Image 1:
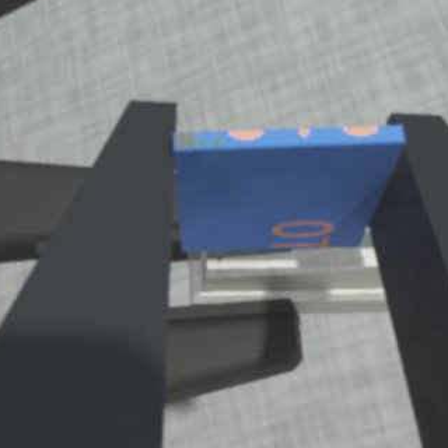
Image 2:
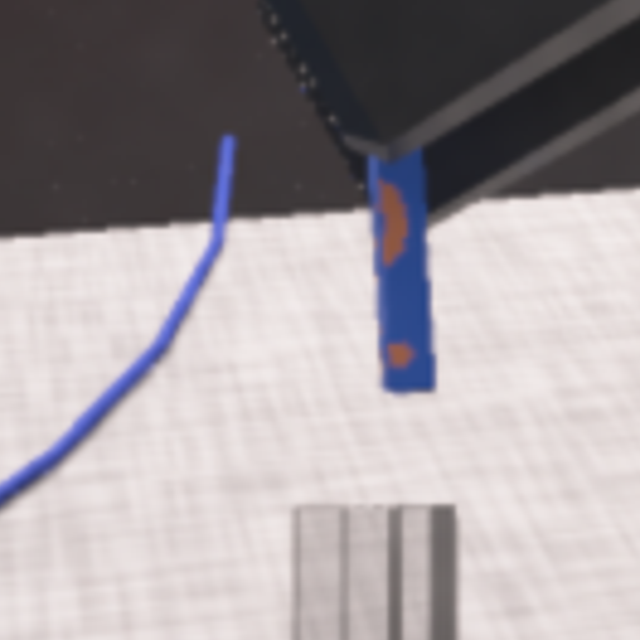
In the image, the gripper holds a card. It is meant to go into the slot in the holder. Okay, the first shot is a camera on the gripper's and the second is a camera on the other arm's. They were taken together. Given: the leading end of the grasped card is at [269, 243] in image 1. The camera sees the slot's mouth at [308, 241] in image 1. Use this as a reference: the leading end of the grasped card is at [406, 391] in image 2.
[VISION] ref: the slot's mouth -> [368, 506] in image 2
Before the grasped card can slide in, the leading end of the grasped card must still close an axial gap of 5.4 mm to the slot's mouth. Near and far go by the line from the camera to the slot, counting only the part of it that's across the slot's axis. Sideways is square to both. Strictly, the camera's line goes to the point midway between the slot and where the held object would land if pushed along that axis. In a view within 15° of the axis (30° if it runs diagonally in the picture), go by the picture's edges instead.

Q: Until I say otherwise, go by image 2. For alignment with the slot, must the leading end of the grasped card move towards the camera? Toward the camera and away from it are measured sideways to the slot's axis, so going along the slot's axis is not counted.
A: no
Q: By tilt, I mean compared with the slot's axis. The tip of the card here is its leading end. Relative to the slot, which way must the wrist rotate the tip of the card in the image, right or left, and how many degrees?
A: Left, 3 degrees
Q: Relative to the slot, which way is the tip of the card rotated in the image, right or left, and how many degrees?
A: Right, 3 degrees
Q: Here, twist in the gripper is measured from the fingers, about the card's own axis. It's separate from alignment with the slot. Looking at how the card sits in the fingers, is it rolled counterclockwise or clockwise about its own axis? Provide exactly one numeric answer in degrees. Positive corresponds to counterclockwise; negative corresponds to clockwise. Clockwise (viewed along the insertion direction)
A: 4
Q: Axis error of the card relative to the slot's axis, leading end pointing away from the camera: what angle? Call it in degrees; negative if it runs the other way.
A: 3
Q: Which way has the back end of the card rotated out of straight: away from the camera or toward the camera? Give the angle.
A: Toward the camera, 3°
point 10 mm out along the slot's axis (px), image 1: [320, 218]
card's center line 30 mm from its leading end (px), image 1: [286, 145]
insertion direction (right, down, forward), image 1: [0.02, 0.46, 0.89]
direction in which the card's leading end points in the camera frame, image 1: [0.07, 0.51, 0.86]
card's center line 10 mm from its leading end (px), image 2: [394, 190]
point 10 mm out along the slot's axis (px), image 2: [368, 308]
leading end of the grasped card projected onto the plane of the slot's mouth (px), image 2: [407, 505]
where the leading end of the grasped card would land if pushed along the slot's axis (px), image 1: [264, 254]
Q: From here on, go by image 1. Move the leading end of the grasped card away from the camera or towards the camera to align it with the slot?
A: away
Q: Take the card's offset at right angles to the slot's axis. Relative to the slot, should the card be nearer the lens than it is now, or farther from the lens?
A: Farther
